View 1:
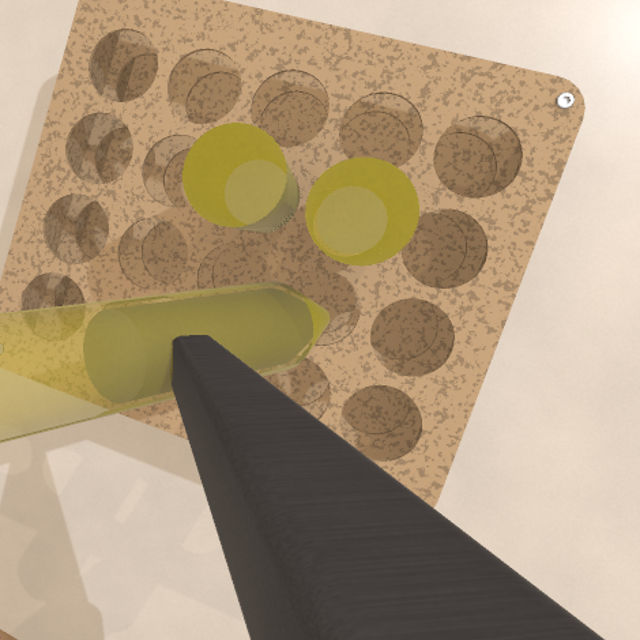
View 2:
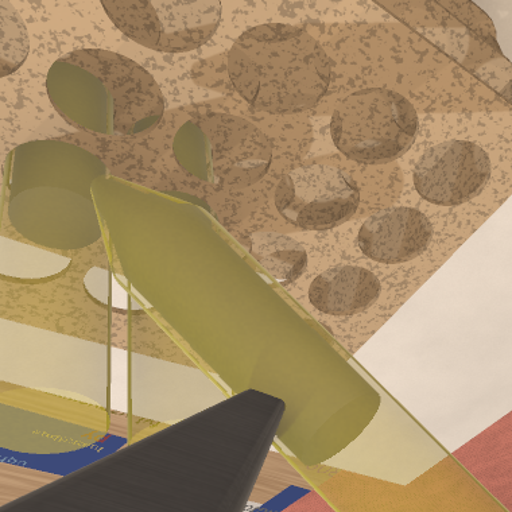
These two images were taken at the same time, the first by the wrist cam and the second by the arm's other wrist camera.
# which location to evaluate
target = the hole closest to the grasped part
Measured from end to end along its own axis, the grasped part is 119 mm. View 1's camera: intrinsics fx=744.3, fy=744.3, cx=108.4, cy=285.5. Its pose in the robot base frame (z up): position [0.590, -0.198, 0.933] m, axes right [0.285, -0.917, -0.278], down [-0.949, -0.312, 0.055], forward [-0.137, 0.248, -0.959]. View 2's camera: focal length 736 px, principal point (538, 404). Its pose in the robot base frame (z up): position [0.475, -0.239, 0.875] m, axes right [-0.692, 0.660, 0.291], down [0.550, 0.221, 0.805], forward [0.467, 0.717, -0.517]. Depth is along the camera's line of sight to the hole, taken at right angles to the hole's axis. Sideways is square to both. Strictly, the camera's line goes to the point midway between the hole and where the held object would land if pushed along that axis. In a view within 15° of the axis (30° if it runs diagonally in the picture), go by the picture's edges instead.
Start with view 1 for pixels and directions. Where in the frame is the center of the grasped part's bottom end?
(320, 317)
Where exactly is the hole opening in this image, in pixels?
(320, 307)
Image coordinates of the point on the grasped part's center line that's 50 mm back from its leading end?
(175, 344)
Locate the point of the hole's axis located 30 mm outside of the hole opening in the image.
(319, 318)
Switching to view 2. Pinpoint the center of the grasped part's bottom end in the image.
(103, 185)
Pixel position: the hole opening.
(107, 97)
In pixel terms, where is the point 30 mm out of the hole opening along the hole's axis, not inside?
(105, 192)
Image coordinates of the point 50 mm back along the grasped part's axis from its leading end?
(279, 365)
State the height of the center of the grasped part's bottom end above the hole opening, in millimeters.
28.0 mm
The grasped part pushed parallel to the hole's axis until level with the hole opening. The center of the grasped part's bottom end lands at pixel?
(105, 97)
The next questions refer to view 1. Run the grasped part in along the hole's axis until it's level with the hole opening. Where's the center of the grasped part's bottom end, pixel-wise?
(321, 307)
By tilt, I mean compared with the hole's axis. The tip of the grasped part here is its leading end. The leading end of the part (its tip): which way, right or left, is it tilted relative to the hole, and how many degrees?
Right, 33°
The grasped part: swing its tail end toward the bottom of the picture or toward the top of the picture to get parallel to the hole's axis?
Up
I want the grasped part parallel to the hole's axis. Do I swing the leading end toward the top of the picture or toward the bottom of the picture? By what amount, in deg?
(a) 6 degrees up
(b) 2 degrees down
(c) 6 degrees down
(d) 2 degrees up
b
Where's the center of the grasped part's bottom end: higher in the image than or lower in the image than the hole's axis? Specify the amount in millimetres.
0.0 mm
